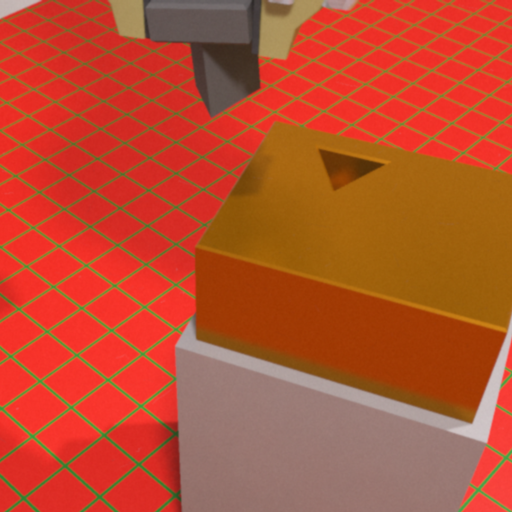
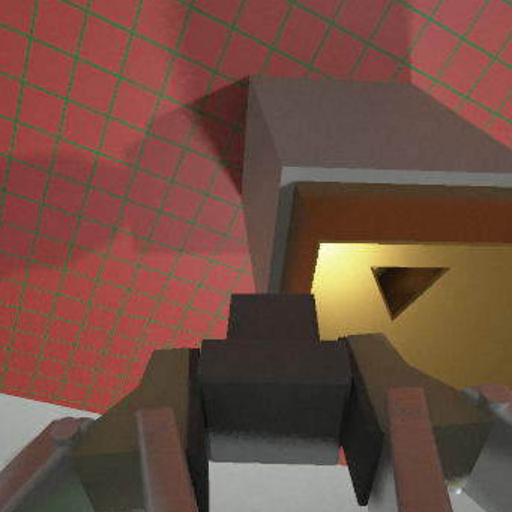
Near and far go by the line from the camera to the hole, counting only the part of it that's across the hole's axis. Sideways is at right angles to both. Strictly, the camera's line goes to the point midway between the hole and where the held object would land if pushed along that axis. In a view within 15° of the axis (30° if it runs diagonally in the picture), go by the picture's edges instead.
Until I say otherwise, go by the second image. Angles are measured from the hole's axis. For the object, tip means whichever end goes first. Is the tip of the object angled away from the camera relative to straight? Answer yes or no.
yes
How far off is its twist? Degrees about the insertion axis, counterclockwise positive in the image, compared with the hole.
+6
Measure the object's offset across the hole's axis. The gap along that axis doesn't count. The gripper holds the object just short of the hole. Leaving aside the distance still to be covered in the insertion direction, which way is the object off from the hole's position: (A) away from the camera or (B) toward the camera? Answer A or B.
B
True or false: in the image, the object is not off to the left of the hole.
False
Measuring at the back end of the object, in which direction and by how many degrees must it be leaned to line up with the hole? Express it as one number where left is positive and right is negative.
-6°
